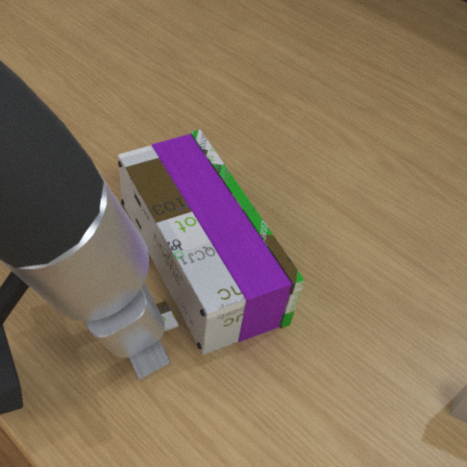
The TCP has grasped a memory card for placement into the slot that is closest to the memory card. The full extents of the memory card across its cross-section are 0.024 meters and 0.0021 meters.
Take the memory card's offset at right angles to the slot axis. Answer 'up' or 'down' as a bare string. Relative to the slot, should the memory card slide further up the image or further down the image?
down
